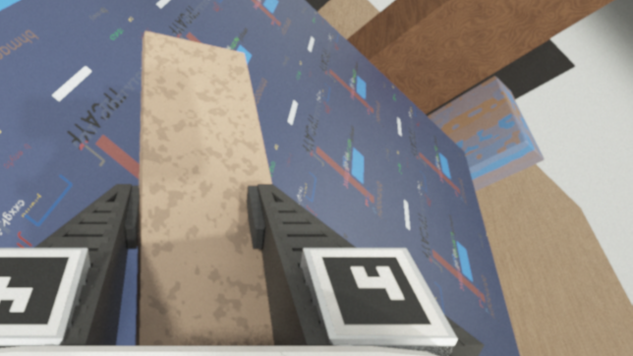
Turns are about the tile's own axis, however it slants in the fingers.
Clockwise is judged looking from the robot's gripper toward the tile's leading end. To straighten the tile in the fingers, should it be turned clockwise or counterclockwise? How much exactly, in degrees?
Counterclockwise, 18°
